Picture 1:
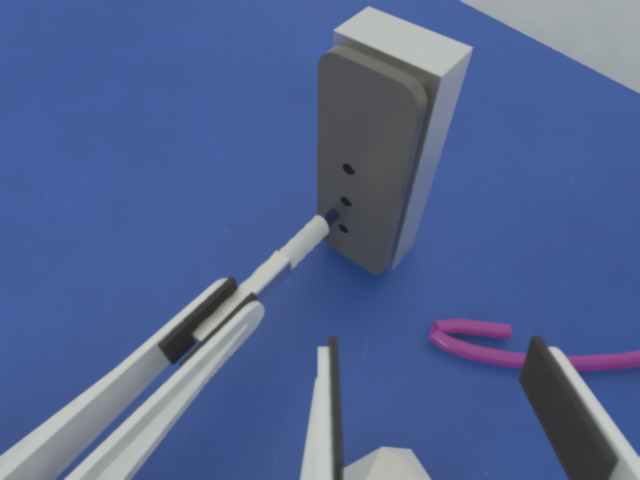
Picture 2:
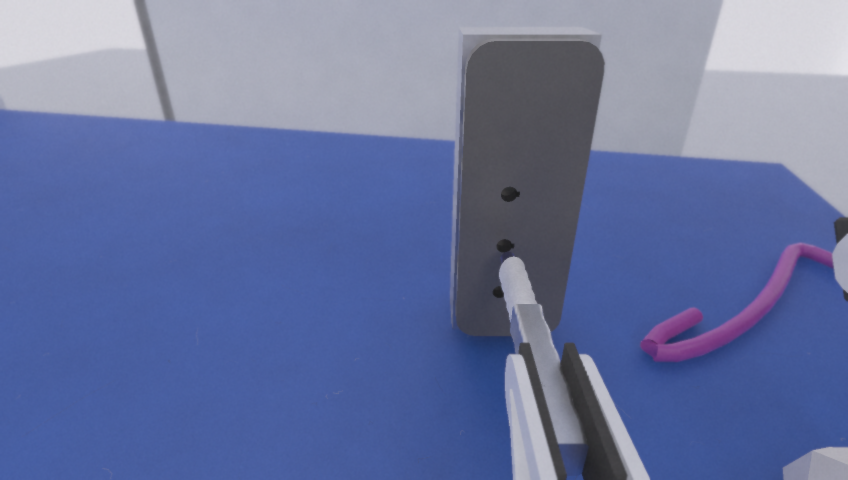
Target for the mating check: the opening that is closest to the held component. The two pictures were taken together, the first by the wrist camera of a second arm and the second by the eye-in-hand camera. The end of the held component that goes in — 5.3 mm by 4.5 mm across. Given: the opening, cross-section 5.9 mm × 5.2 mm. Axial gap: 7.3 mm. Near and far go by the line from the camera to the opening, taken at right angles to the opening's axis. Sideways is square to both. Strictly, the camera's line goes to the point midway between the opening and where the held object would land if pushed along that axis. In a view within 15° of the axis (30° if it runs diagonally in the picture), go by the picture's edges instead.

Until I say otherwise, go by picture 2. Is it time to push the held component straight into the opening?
Yes. It's lined up and straight, so slide it straight in.
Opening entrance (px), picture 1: (345, 201)
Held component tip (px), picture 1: (334, 212)
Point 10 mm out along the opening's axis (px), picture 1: (330, 216)
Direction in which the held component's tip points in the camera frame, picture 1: [0.62, -0.63, 0.46]
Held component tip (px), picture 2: (507, 257)
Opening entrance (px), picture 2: (504, 245)
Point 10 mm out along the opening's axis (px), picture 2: (508, 262)
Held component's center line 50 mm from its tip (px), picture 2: (541, 372)
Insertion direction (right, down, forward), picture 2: [0.00, -0.49, 0.87]
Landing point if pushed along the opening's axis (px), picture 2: (504, 245)
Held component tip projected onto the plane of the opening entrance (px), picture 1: (345, 201)
